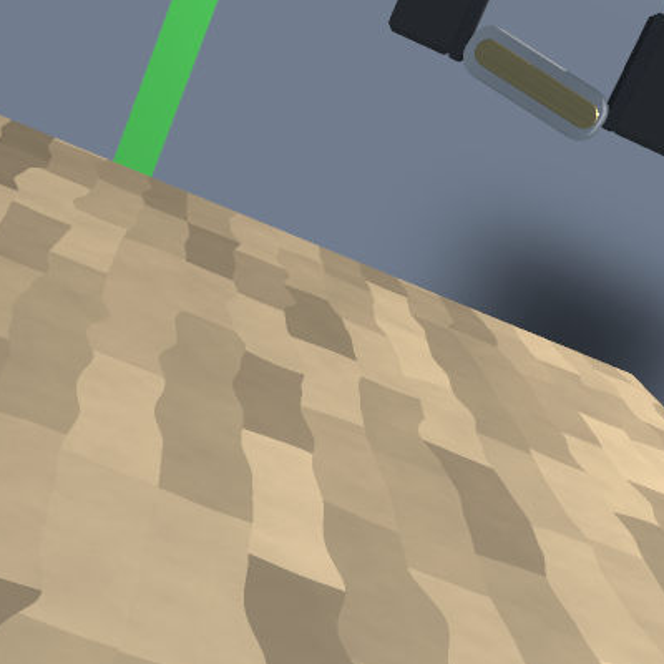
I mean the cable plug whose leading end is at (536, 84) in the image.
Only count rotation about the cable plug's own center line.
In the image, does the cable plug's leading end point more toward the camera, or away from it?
toward
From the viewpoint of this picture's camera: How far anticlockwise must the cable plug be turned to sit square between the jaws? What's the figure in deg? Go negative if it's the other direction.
8
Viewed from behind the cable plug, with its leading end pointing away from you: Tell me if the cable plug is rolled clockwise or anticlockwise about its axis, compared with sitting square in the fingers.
anticlockwise
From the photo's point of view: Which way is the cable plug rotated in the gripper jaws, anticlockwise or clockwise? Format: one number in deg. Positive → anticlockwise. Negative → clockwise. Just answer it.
-8
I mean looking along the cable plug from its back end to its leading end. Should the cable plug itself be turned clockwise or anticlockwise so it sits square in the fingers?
clockwise
